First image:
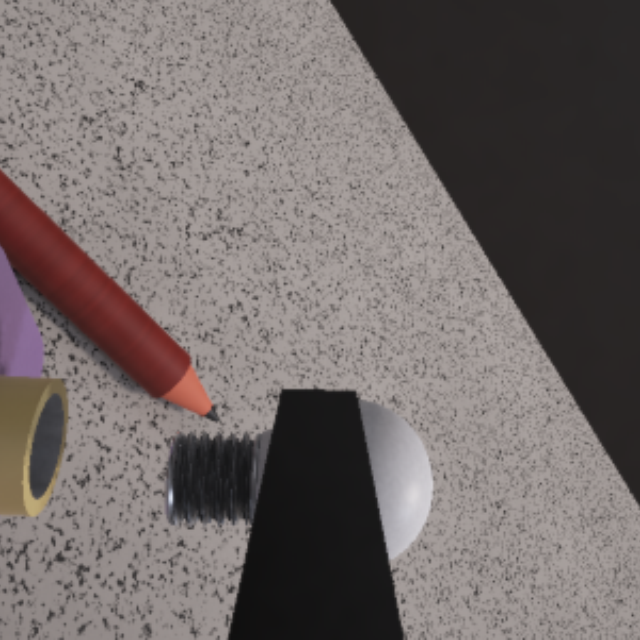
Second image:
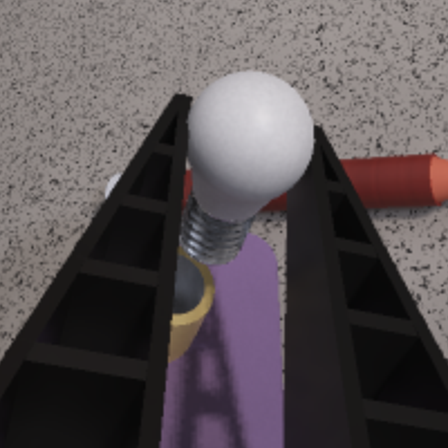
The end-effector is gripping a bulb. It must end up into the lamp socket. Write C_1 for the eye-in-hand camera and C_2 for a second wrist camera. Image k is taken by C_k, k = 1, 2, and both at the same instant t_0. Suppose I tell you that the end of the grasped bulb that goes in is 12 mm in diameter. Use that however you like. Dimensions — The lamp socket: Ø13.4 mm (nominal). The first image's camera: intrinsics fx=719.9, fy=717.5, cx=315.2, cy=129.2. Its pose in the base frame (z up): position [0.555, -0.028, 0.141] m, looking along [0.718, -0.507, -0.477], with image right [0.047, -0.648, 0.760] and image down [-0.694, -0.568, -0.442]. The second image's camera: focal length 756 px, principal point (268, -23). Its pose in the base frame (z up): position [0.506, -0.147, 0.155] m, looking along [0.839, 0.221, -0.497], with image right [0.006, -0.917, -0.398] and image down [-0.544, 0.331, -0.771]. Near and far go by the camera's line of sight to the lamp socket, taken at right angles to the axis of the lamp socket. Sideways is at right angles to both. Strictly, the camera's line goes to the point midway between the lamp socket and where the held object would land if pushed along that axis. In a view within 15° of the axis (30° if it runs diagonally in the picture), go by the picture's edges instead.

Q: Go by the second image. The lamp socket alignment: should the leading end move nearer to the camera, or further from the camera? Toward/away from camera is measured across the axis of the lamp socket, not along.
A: Further
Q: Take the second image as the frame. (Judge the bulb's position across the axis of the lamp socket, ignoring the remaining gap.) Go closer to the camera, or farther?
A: Farther.
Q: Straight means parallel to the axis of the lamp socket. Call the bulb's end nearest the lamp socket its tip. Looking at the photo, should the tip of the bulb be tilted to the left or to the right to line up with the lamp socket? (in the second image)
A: To the left.
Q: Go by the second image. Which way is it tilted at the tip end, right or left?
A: right
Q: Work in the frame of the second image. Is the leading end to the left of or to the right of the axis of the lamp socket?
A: Right
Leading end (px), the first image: (173, 477)
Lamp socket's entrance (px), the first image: (47, 444)
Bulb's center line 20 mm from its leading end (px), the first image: (319, 479)
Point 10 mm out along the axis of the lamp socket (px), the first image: (120, 448)
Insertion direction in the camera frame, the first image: [-1.00, -0.06, -0.02]
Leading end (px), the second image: (209, 238)
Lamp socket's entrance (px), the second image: (170, 282)
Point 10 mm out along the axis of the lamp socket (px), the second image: (186, 249)
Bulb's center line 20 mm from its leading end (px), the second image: (240, 158)
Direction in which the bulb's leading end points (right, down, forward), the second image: [-0.29, 0.82, 0.49]
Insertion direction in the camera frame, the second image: [-0.34, 0.80, 0.49]
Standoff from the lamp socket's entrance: 17.5 mm
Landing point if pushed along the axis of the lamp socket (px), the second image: (180, 297)
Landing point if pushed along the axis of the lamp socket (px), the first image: (44, 471)
